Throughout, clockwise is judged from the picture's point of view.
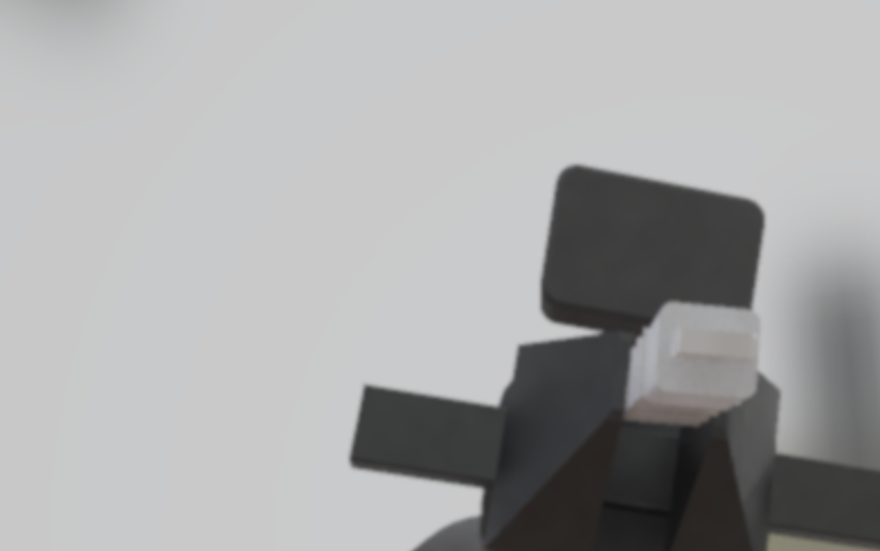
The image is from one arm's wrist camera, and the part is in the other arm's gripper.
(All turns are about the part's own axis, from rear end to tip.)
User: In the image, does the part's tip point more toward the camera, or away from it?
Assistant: Toward
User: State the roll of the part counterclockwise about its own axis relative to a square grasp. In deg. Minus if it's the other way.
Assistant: 5
